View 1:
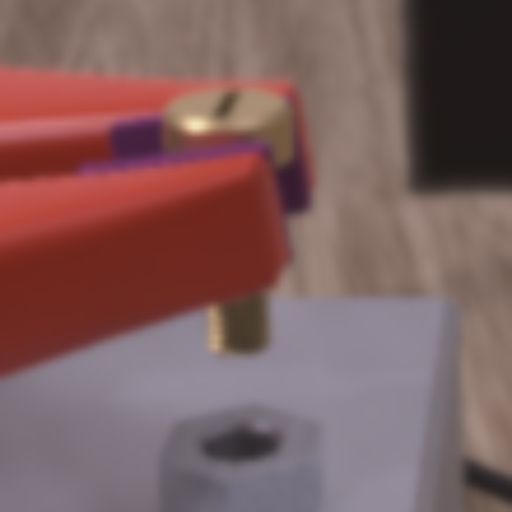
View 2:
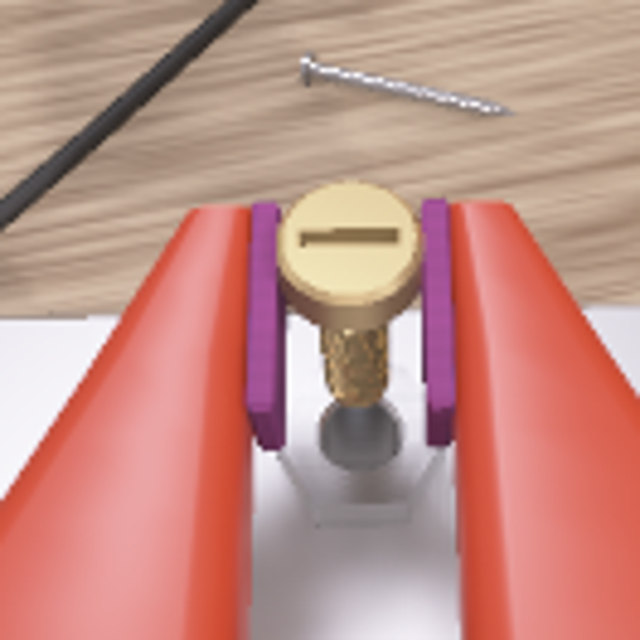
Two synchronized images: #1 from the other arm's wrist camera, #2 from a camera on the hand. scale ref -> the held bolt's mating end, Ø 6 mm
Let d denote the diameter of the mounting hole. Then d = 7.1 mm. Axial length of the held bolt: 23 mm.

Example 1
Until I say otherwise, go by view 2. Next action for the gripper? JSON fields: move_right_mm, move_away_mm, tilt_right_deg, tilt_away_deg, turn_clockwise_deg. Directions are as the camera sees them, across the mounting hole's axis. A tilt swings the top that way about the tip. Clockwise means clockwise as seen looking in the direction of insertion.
{"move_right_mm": 0.0, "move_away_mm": -0.4, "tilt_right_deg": 0, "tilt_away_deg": 0, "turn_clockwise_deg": 0}
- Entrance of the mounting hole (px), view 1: (241, 441)
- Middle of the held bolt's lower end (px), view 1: (239, 344)
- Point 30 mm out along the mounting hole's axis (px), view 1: (222, 133)
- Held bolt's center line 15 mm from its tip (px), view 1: (231, 189)
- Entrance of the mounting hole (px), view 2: (360, 431)
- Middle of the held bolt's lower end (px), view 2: (357, 379)
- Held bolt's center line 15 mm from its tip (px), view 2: (352, 291)
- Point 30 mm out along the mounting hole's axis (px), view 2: (350, 261)
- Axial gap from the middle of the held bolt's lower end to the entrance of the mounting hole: 10 mm
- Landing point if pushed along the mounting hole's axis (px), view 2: (360, 427)
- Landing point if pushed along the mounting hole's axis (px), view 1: (245, 441)
